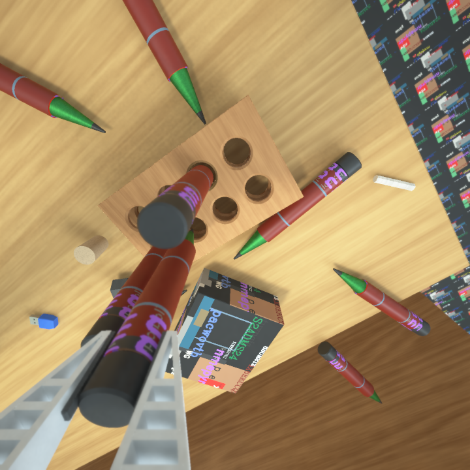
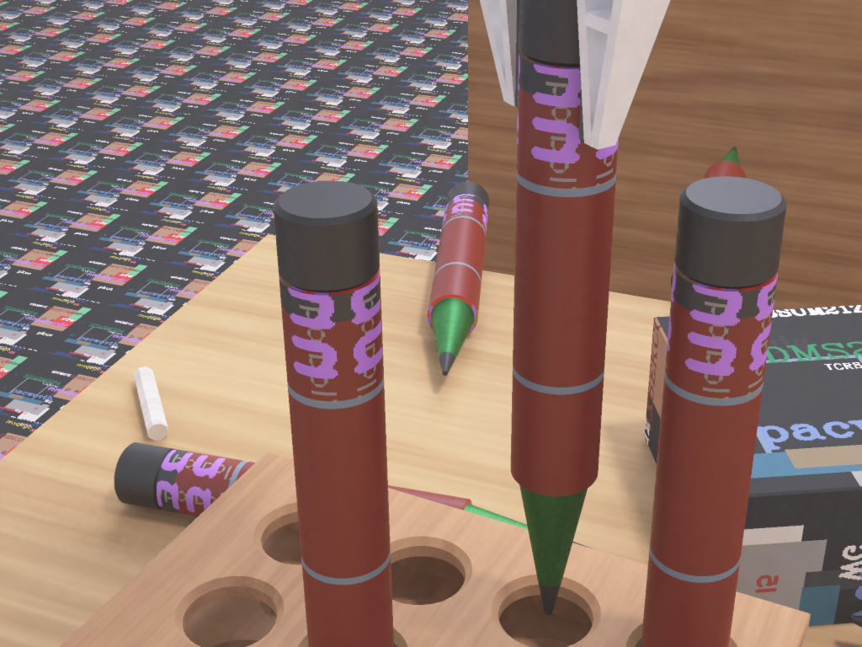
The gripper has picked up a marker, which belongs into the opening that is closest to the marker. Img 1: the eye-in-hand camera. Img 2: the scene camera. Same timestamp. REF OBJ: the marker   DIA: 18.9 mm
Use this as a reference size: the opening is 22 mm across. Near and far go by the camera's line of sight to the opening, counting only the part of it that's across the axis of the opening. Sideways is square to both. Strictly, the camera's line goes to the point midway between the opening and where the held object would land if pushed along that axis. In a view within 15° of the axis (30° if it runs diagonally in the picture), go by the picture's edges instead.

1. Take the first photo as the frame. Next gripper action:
It's lined up and straight, so guide it straight in.
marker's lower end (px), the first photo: (192, 229)
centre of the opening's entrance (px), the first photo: (193, 229)
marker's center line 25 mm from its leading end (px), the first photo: (186, 241)
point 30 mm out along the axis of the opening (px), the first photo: (187, 244)
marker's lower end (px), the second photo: (548, 612)
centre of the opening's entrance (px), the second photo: (545, 610)
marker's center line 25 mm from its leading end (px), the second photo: (551, 526)
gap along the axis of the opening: 0.2 mm
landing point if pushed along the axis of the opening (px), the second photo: (548, 612)
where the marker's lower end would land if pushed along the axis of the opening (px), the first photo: (192, 229)
